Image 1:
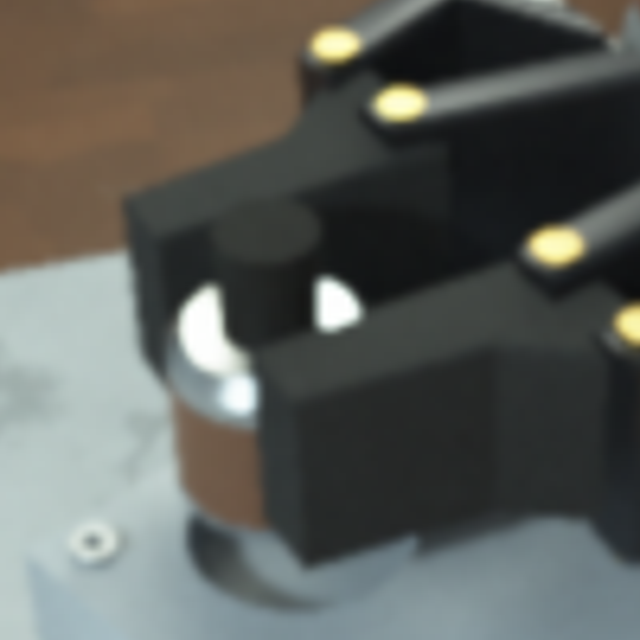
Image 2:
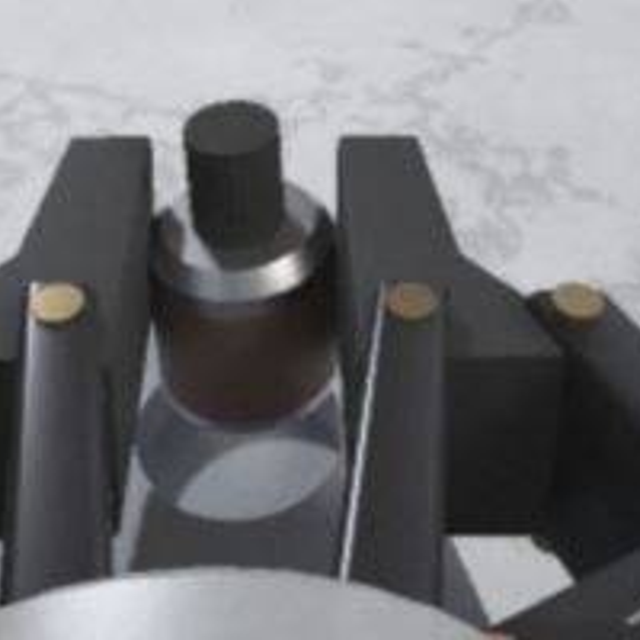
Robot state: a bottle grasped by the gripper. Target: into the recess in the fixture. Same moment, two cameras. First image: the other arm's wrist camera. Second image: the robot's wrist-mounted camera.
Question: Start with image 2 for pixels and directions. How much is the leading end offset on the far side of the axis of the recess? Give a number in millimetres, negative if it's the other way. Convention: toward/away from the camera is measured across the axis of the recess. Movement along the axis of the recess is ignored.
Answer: +1.5
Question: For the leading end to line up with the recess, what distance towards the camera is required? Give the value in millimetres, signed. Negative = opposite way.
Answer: +1.5
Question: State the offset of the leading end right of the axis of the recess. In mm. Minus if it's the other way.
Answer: +1.6
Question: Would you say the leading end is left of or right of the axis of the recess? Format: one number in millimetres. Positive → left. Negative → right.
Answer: -1.6
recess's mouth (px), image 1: [300, 529]
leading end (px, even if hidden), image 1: [278, 482]
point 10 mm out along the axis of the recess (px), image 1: [296, 460]
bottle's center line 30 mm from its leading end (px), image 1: [267, 261]
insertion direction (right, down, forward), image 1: [0.05, 0.86, 0.51]
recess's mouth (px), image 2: [240, 426]
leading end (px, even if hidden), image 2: [251, 373]
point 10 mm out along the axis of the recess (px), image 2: [237, 359]
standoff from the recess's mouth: 6.5 mm
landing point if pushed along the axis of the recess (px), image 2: [252, 415]
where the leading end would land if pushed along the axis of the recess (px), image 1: [281, 526]
